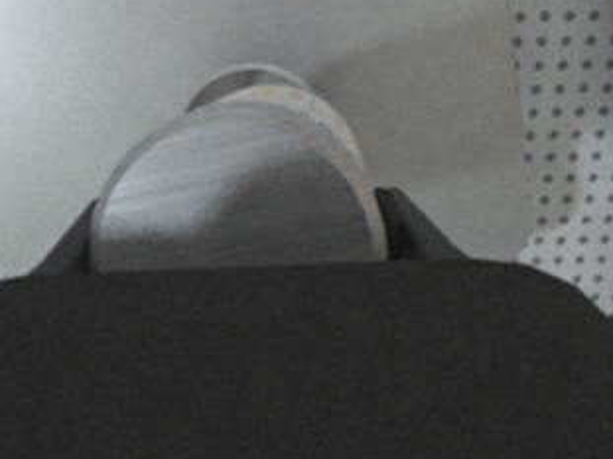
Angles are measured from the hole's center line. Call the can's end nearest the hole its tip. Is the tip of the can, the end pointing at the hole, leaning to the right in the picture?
Yes

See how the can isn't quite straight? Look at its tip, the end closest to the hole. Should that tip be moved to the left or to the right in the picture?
Left

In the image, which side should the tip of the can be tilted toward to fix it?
Left

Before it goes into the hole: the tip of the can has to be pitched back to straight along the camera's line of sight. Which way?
Toward the lens

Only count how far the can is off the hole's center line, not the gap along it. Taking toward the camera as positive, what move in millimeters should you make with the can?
-4.0 mm

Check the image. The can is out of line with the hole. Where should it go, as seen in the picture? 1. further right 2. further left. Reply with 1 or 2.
2

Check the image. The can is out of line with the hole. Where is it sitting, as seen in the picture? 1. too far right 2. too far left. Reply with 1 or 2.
1
